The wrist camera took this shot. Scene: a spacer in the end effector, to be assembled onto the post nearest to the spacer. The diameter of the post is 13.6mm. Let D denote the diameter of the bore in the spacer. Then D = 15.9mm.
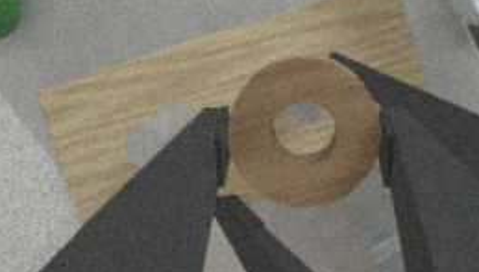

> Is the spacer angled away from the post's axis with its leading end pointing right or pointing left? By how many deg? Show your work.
Leading end at (304,124)
10 mm back along its center line: (304,132)
If it were straight, that would be at (304,133)
The difference has a component of 0.1 px left
At about 4.09 px/mm, that's 0.1 / 4.09 = 0.0 mm
Its rear end leans asin(0.0 / 10) = 0° that way
Final answer: 0 degrees
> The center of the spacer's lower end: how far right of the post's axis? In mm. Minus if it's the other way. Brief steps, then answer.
Leading end at (304,124), post at (305,101)
Gap along the axis ≈ 27.5 mm
Pushed straight on, it lands at (304,106)
Its miss has a component of 0.7 px left
Scale that way ≈ 3.3 px/mm
Offset = 0.7 / 3.3 = 0.2 mm
Final answer: -0.2
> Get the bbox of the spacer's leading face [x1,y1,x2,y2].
[233, 54, 374, 192]
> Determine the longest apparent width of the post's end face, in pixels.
45
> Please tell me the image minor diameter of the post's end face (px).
44
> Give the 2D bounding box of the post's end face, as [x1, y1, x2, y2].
[282, 78, 327, 122]
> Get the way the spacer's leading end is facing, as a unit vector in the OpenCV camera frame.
[0.00, -0.08, 1.00]
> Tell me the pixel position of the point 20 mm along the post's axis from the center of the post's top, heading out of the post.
(305,113)
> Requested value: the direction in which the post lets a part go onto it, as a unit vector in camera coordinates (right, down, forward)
[0.00, -0.09, 1.00]
